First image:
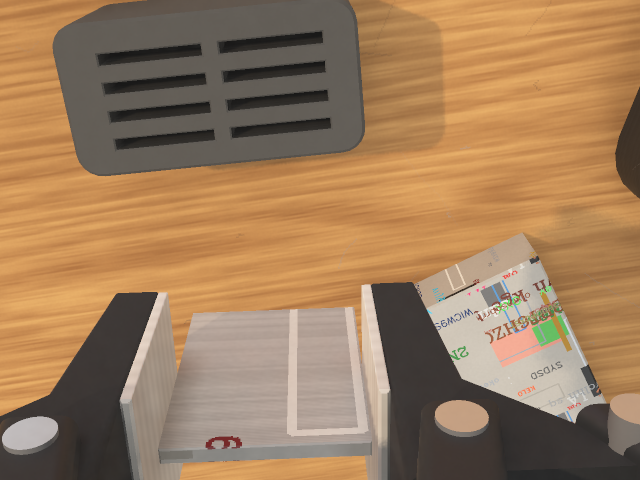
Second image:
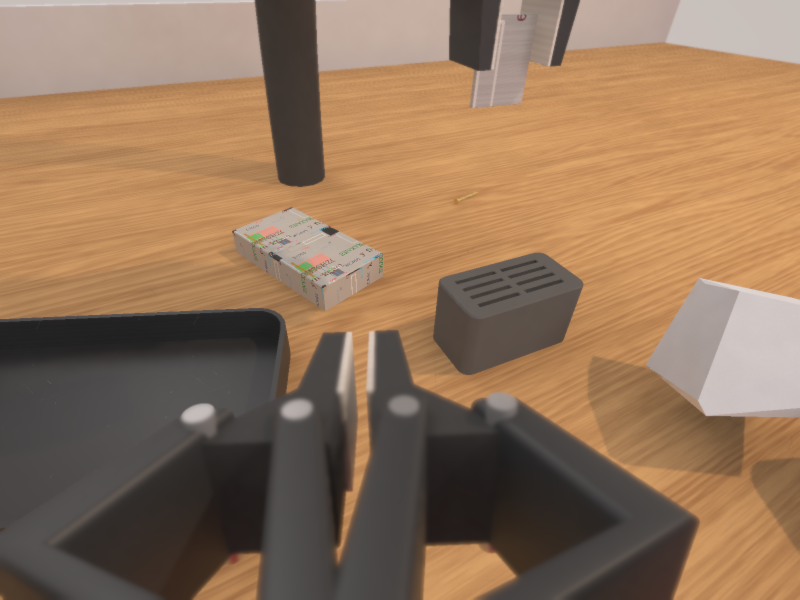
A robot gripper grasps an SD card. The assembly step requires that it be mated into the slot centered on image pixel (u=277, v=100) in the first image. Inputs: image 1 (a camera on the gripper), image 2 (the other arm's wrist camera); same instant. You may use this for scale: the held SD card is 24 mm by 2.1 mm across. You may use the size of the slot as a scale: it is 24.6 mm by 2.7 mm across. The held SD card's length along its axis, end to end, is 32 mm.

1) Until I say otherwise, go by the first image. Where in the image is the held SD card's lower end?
(274, 315)
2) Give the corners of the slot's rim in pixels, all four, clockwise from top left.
(226, 100), (327, 90), (328, 101), (228, 111)
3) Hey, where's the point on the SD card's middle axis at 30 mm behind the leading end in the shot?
(266, 442)
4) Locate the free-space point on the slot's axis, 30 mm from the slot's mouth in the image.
(274, 134)
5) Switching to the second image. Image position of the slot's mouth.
(483, 284)
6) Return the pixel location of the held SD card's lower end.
(495, 105)
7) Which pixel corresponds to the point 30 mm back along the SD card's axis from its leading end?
(509, 21)
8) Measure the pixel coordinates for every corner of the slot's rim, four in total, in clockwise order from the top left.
(461, 288), (500, 277), (503, 280), (464, 291)
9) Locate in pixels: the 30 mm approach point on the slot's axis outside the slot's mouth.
(492, 233)
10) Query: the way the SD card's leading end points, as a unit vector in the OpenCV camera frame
[-0.02, 0.78, 0.62]
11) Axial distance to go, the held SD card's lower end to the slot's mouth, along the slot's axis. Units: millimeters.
84.6 mm
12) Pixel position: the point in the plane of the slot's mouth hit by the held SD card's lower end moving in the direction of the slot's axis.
(469, 271)
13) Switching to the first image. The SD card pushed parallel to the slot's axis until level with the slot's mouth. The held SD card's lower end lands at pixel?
(284, 151)
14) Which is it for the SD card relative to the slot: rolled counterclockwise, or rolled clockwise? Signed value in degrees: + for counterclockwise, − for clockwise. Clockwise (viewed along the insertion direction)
-4
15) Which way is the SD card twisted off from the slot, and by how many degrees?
Clockwise, 4°
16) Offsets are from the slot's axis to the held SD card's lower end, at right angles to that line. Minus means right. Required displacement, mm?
2.6 mm
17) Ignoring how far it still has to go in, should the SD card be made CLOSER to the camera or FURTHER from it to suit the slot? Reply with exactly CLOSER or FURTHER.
CLOSER
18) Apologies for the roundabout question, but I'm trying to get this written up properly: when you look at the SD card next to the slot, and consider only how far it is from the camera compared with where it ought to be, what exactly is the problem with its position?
It's too far from the camera
